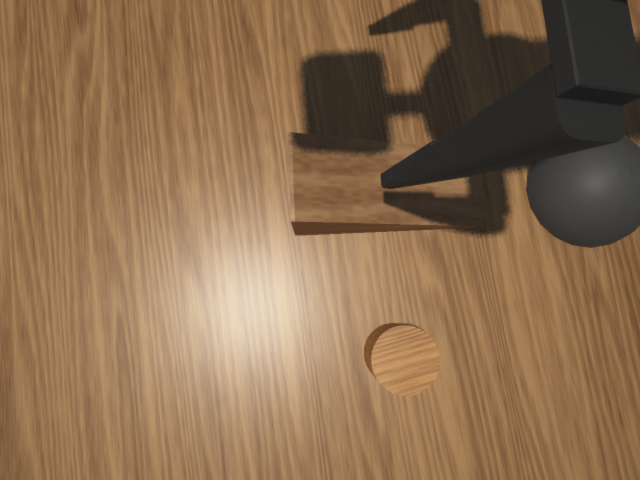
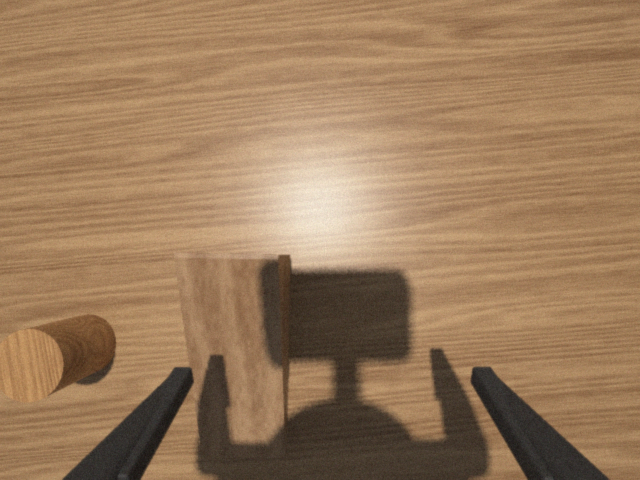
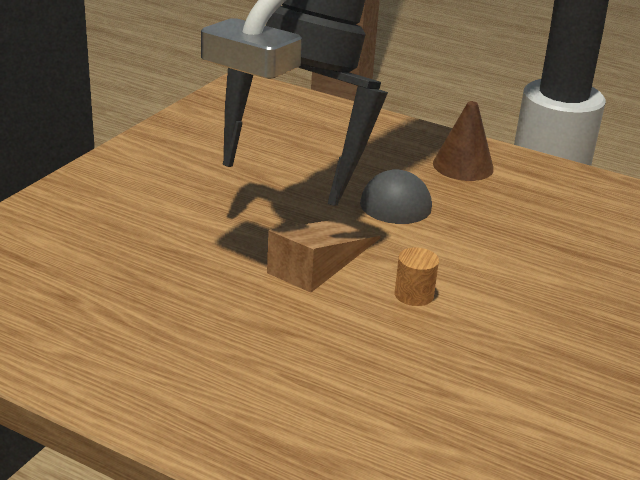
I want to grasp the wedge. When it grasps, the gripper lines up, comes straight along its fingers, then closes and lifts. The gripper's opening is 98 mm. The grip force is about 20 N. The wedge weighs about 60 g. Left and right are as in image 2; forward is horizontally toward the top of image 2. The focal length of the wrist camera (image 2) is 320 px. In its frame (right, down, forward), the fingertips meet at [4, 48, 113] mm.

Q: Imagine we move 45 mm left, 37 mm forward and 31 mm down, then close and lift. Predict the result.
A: It's held firmly, and lifts cleanly.

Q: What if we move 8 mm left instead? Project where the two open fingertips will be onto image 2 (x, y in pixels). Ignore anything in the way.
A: [171, 374] and [447, 374]

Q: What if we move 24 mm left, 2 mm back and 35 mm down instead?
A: [173, 350] and [384, 349]

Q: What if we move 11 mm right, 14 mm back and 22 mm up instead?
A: [199, 453] and [545, 455]

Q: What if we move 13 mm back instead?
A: [192, 410] and [471, 411]
